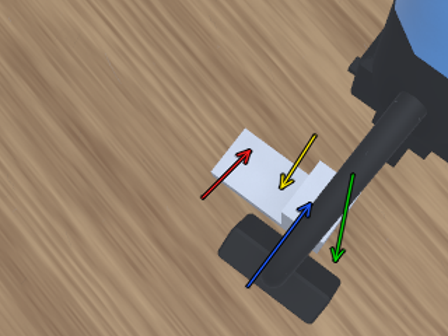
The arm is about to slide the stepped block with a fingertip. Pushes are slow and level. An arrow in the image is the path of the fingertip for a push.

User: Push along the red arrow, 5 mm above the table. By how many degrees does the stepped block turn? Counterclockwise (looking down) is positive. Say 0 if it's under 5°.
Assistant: -35
